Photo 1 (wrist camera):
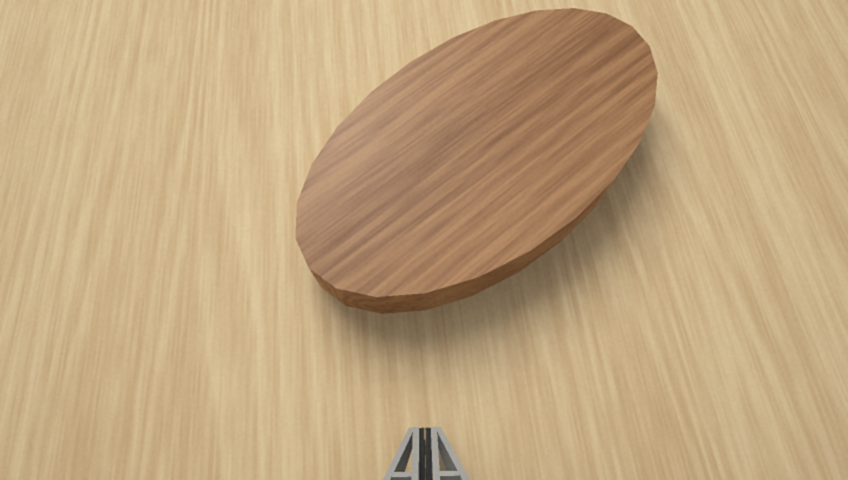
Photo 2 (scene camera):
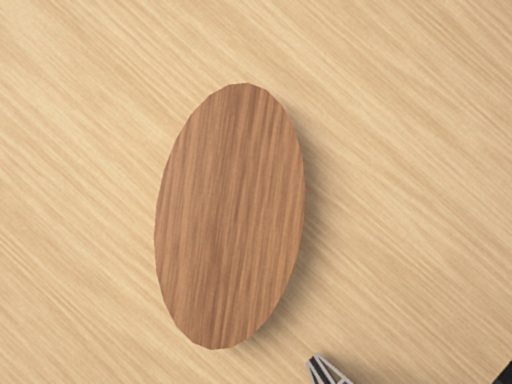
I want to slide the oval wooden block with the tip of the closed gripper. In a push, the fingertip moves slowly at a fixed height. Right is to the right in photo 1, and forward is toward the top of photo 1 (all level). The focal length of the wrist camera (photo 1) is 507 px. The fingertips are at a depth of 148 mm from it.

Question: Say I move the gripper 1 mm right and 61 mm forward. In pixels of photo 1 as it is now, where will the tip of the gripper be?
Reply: [428, 240]

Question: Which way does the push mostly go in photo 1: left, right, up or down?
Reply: up

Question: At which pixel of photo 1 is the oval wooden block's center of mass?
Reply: [484, 150]

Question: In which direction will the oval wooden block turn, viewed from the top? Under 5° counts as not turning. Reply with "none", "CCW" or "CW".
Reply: CW
